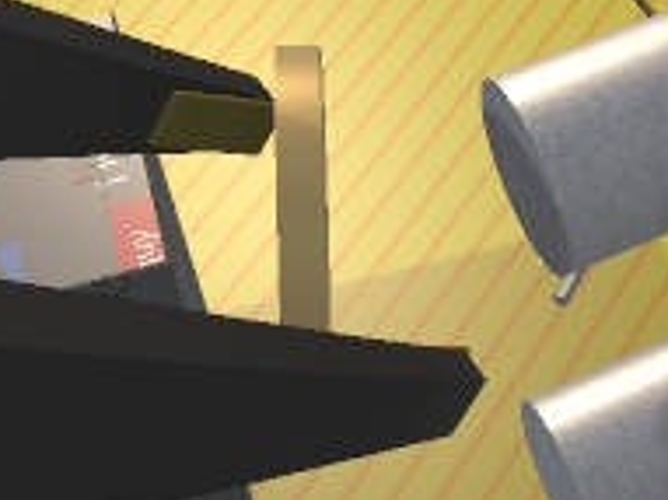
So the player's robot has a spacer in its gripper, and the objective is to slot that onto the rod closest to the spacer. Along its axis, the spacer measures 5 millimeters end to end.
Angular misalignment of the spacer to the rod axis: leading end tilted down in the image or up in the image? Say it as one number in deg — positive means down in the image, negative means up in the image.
20
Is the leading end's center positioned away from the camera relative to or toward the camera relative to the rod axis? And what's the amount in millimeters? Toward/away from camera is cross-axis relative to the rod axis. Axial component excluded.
2.1 mm away
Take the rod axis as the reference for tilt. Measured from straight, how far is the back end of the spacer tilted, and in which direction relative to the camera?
6°, away from the camera
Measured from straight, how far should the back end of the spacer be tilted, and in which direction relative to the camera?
6°, toward the camera
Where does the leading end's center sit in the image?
x=326, y=250
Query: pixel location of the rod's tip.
x=523, y=178
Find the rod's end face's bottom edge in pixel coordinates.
x=562, y=277
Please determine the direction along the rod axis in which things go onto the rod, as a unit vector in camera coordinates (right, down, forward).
[0.89, -0.35, 0.30]
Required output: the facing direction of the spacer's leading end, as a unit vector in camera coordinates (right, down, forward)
[0.98, -0.03, 0.18]
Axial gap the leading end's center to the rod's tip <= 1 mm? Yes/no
No
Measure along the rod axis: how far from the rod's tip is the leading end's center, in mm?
20.8 mm
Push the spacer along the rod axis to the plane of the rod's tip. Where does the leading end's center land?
x=517, y=175
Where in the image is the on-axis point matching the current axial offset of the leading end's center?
x=330, y=255
